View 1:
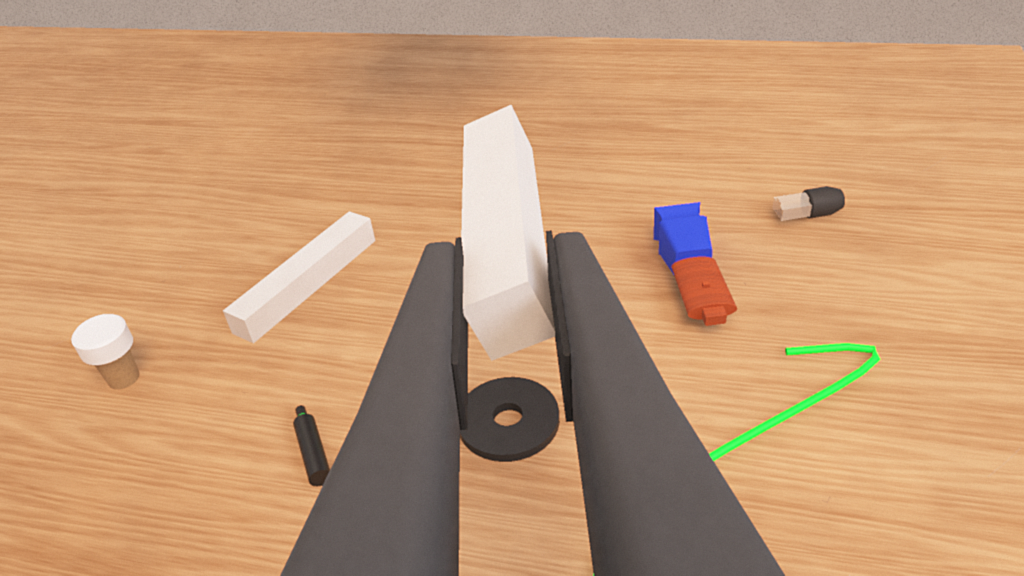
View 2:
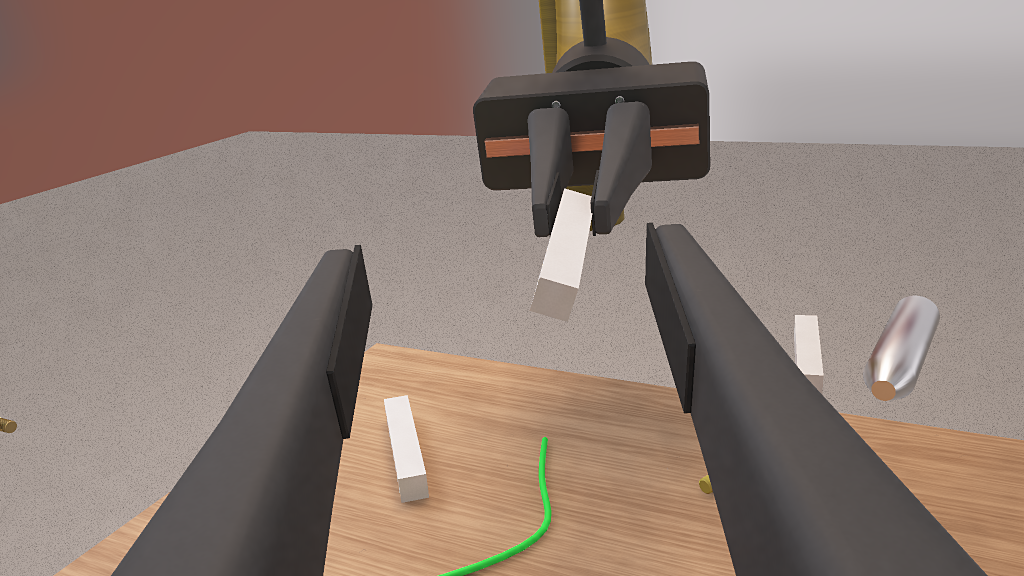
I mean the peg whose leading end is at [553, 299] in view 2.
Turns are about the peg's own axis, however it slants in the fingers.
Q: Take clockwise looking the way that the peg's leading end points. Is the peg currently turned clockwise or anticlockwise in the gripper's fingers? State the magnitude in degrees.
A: Anticlockwise, 21°

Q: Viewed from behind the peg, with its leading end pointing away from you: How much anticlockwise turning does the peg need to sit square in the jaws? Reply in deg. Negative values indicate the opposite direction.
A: -21
